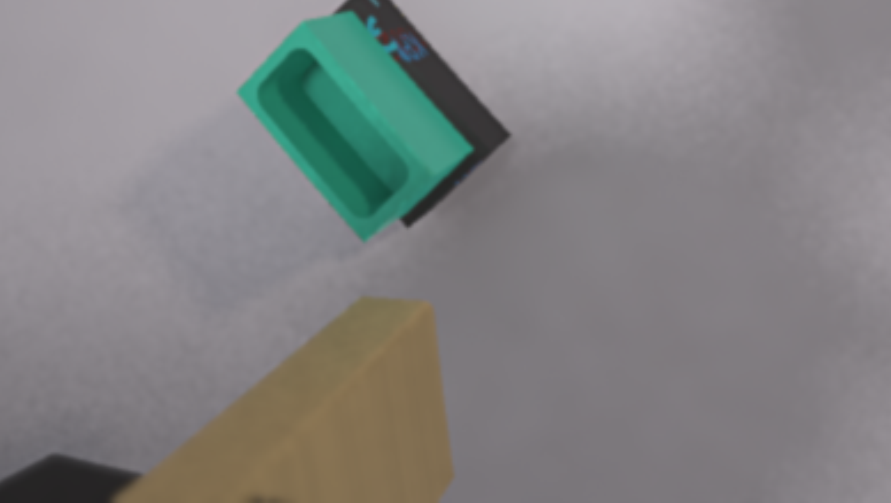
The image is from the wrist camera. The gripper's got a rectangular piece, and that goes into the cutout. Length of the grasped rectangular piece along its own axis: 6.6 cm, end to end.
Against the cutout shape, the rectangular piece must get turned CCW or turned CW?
CCW
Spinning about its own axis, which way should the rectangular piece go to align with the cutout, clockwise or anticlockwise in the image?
It should go anticlockwise.
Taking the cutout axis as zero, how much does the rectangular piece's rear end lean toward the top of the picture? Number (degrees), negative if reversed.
0
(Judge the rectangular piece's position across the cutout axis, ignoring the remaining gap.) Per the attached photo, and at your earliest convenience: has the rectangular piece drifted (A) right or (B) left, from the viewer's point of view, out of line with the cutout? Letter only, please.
A
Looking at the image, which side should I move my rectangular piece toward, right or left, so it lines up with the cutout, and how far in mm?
Left, 24.5 mm
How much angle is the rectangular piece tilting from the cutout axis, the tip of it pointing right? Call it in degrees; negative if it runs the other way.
0
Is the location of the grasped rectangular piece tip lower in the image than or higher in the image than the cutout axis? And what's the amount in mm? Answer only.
Lower, 20.9 mm
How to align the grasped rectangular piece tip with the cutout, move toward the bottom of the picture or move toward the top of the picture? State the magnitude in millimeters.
Up, 20.9 mm
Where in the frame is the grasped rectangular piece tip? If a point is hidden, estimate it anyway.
[406, 390]
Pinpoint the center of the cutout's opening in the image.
[330, 133]
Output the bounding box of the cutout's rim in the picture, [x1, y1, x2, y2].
[250, 40, 415, 225]
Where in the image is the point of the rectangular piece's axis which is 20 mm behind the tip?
[336, 471]
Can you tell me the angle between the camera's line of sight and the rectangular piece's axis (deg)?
32°
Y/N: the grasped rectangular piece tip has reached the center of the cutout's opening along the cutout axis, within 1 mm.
No
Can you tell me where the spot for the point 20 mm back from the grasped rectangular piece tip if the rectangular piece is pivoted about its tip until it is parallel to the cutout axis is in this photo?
[337, 470]
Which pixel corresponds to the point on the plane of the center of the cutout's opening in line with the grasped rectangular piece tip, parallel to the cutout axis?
[496, 284]
